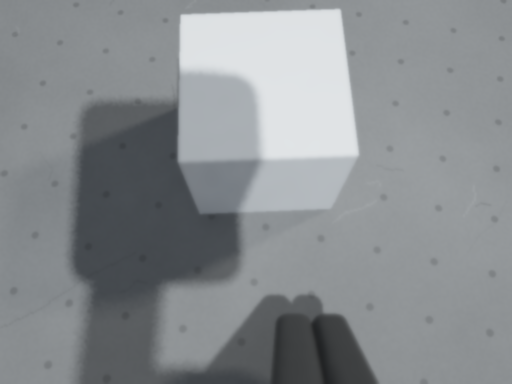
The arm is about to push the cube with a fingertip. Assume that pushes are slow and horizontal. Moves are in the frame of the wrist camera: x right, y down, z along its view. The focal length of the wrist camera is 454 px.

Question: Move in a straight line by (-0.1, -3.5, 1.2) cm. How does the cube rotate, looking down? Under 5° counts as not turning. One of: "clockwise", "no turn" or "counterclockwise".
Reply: counterclockwise
